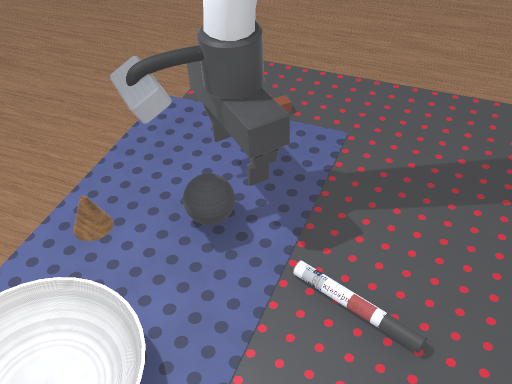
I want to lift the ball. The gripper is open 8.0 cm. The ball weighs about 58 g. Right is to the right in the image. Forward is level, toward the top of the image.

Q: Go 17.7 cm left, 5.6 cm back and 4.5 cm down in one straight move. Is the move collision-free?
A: No
